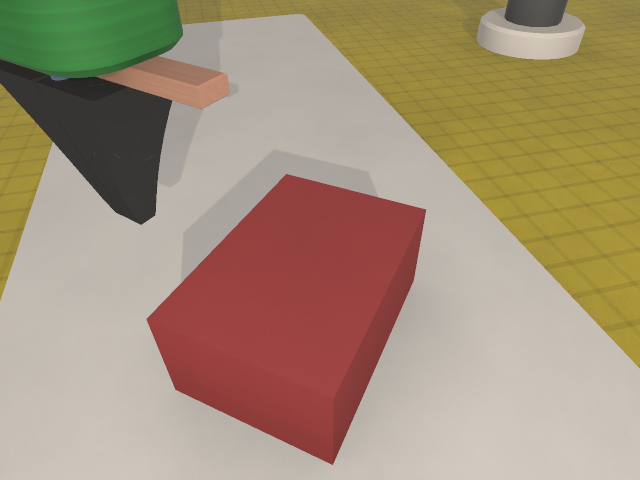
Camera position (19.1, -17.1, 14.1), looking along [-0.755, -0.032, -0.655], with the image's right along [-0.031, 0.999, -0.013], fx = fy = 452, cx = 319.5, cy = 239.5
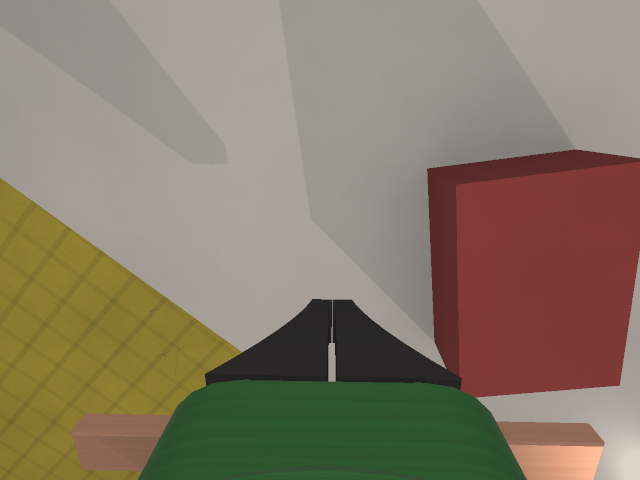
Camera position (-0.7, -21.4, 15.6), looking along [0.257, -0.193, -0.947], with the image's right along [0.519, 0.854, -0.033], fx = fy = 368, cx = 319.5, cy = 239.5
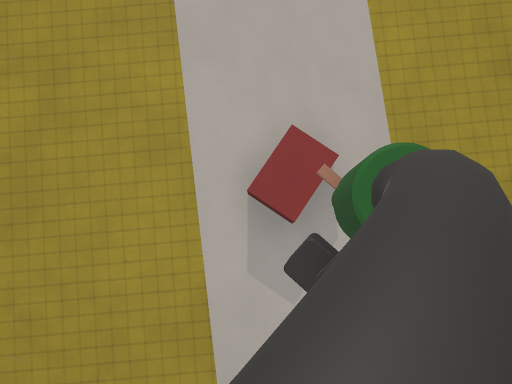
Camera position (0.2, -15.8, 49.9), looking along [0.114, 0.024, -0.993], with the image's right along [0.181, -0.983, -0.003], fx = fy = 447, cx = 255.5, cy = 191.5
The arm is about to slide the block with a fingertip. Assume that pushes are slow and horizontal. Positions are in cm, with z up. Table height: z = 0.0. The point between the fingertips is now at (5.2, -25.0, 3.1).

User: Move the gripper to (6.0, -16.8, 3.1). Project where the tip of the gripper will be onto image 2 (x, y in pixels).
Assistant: (547, 218)

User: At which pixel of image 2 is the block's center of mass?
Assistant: (518, 271)

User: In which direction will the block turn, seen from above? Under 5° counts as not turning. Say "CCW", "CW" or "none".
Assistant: CW

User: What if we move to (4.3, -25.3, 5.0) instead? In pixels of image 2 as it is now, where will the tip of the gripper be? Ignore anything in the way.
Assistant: (308, 316)

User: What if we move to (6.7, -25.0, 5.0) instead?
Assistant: (353, 365)

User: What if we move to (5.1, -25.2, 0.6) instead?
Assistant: (326, 279)

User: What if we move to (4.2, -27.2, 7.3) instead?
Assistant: (242, 387)
